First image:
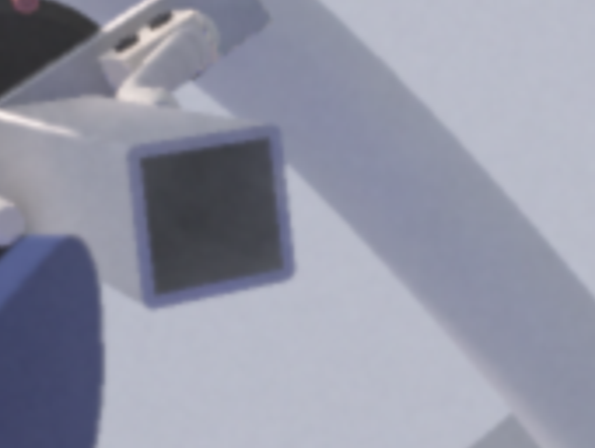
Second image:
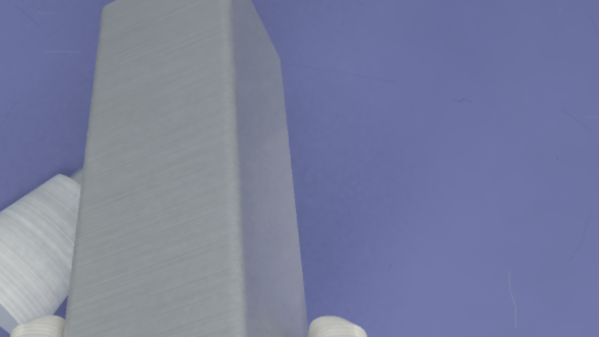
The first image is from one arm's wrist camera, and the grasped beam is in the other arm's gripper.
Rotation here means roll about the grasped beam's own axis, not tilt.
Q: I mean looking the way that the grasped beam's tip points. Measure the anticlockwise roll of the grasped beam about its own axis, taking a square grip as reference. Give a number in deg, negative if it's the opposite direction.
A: 26
